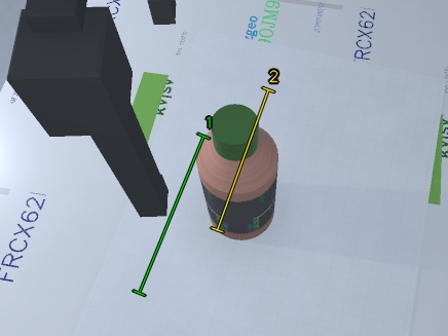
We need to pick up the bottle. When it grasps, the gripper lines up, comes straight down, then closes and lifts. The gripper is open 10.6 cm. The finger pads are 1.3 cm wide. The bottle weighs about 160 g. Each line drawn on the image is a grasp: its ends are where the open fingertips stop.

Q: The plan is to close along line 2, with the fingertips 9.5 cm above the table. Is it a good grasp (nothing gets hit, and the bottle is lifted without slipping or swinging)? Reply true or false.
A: true
